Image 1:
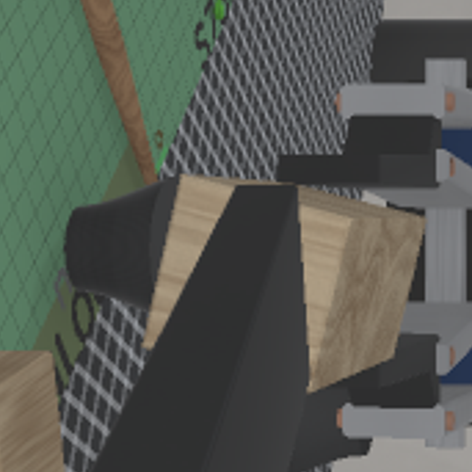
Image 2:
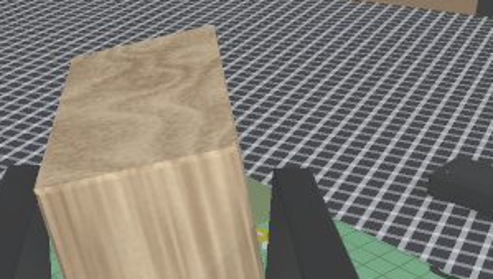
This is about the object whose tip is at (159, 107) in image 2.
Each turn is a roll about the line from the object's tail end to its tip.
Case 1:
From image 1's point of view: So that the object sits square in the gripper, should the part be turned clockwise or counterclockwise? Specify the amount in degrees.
Counterclockwise, 14.0°
